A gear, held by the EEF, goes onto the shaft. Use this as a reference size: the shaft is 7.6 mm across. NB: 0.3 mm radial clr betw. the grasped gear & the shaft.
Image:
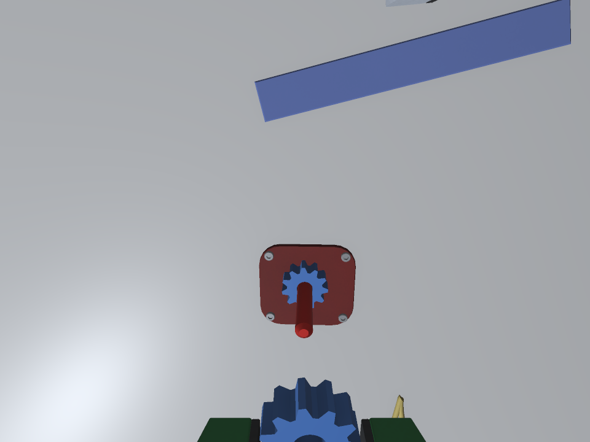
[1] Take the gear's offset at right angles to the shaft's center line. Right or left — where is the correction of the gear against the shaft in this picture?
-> Left
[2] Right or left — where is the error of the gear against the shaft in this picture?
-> Right
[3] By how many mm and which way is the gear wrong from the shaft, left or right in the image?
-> 1.7 mm right
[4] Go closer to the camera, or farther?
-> Farther.
